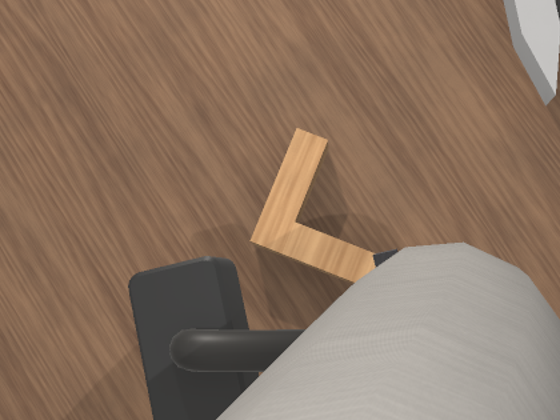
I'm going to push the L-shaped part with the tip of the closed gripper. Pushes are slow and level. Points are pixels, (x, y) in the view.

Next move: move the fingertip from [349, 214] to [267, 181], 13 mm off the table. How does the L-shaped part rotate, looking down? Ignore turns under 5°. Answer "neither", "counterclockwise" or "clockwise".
counterclockwise

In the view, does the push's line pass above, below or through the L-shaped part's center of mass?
Above it

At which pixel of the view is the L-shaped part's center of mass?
[313, 224]
